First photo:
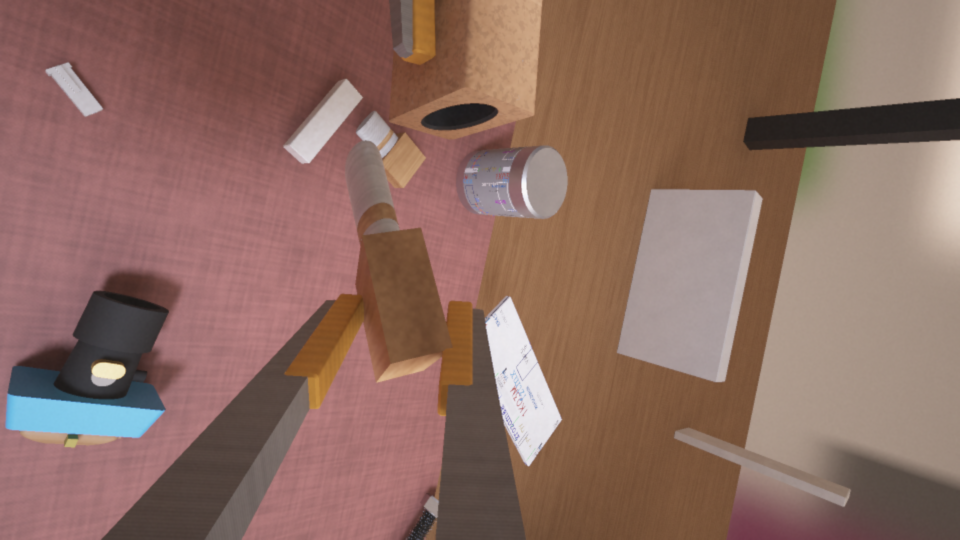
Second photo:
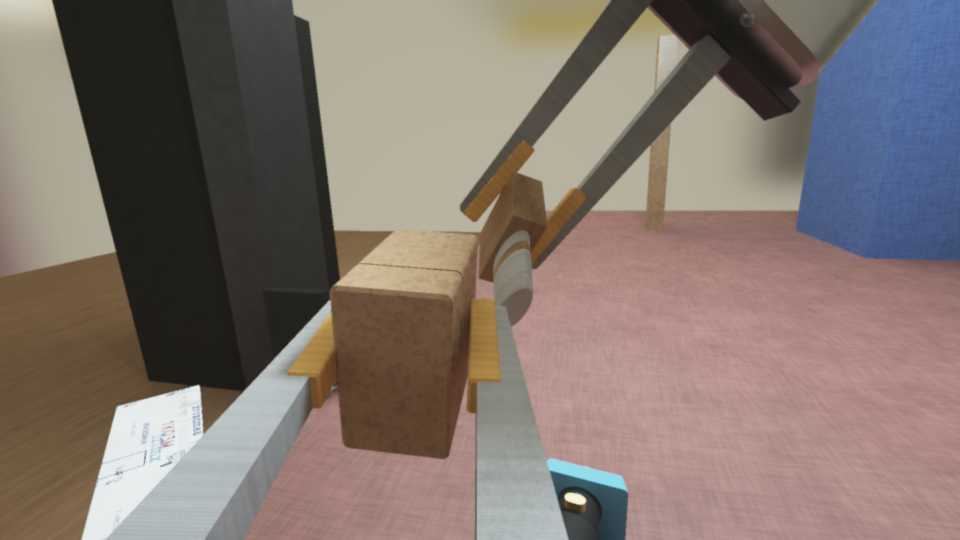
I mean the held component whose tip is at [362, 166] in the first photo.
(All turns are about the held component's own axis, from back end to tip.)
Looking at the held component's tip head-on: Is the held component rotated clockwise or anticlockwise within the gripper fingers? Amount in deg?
14° anticlockwise

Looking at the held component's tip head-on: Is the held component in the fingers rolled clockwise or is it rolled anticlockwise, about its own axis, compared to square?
Anticlockwise

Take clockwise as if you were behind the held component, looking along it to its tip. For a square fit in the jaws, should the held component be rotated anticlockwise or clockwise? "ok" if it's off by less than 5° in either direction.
Anticlockwise

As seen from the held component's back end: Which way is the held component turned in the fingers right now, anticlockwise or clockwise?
Clockwise

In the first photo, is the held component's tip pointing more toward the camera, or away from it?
Away
